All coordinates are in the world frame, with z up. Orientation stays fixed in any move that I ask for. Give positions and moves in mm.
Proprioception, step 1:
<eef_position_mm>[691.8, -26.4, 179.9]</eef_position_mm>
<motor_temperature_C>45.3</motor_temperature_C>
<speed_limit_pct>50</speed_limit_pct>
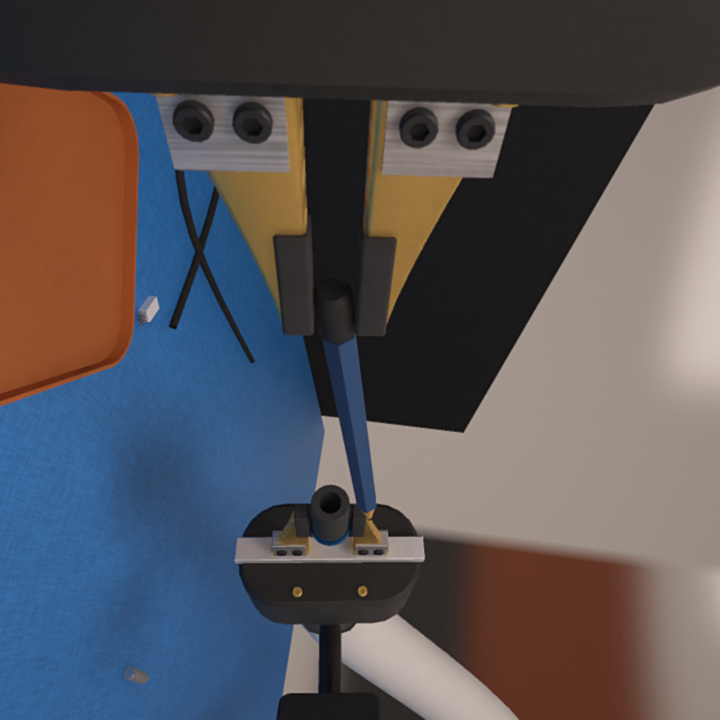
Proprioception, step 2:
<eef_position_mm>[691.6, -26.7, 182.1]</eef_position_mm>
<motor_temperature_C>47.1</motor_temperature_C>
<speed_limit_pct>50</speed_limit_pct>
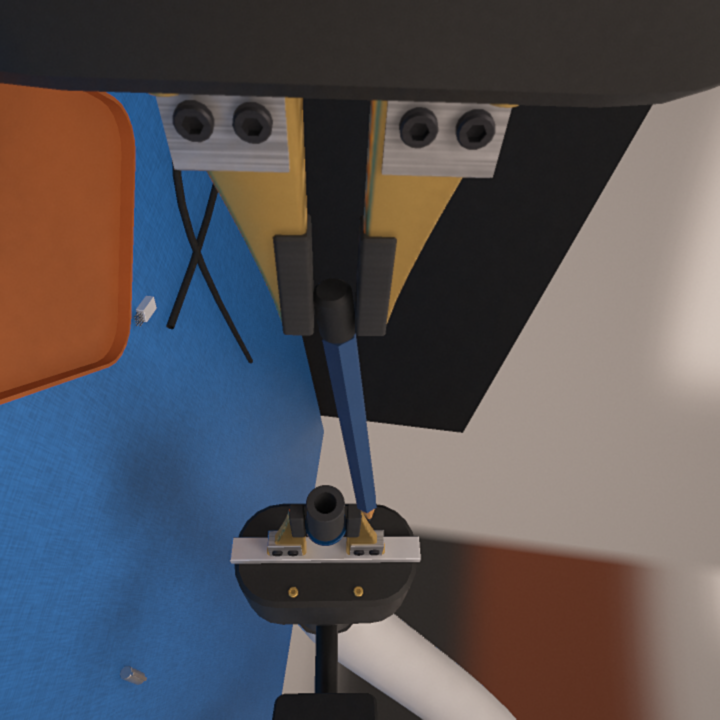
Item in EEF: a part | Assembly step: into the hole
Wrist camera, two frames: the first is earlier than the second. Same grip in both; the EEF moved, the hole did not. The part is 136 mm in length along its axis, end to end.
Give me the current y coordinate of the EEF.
-26.7

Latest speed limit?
50%

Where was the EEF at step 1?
[691.8, -26.4, 179.9]
